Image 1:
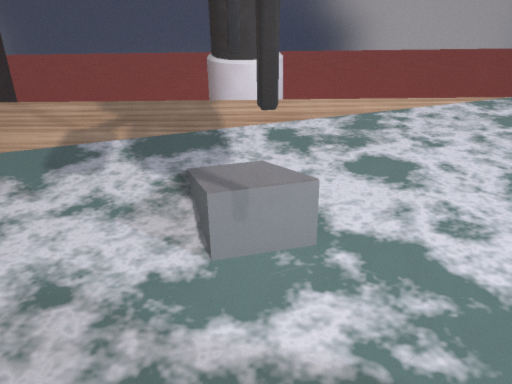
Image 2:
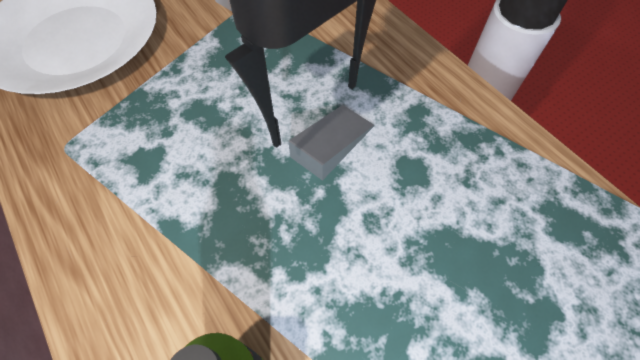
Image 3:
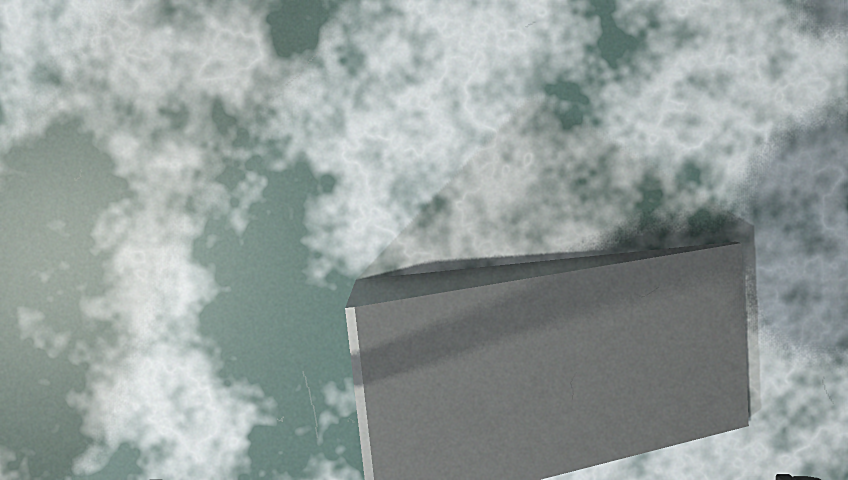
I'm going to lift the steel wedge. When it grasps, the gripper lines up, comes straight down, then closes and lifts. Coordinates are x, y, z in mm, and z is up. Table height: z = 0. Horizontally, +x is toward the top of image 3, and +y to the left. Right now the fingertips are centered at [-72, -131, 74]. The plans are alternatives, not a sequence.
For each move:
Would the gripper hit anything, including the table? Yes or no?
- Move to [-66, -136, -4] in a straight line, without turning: Yes
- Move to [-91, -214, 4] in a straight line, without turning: Yes
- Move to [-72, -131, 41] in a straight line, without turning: No
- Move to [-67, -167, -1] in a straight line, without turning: Yes
